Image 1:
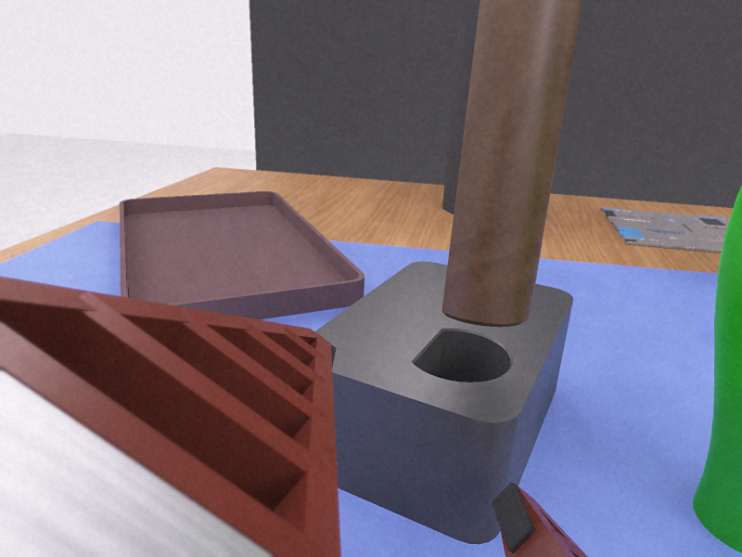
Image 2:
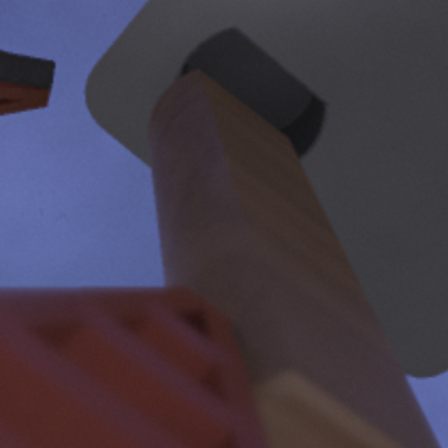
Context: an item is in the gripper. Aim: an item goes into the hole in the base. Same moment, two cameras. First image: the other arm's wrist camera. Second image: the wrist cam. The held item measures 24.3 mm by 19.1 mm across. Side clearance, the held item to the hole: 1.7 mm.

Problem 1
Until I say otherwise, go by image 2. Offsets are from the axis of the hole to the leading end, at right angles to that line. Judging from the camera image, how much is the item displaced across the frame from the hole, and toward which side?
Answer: 5 mm toward the left

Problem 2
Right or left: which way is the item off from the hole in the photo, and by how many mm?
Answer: Left, 5 mm

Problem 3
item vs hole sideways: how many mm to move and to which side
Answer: 5 mm, right

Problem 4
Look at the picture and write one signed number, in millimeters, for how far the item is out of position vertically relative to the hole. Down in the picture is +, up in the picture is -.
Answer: +2 mm

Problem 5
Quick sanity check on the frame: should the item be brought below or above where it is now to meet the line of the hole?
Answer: Above

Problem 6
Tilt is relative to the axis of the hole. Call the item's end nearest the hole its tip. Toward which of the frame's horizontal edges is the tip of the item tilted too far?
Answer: Toward the top edge

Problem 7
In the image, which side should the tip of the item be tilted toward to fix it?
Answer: Right

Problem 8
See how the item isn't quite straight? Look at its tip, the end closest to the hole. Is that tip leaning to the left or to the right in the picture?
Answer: Left
